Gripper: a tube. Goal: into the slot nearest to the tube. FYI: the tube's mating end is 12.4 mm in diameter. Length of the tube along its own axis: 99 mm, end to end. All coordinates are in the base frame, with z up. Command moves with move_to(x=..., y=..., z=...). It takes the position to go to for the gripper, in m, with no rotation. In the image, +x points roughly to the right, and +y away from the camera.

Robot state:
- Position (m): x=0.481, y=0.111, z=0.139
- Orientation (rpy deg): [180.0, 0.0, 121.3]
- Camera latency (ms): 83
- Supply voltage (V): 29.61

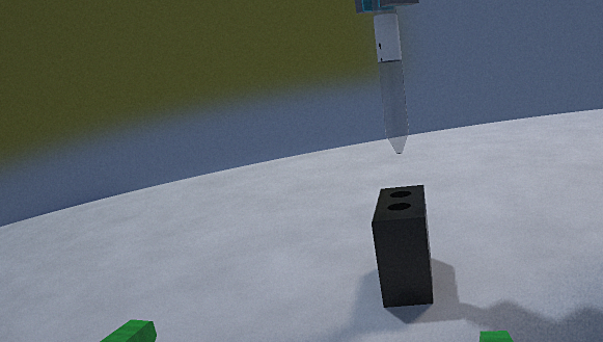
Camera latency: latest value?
83 ms

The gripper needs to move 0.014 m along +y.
move_to(x=0.481, y=0.125, z=0.139)
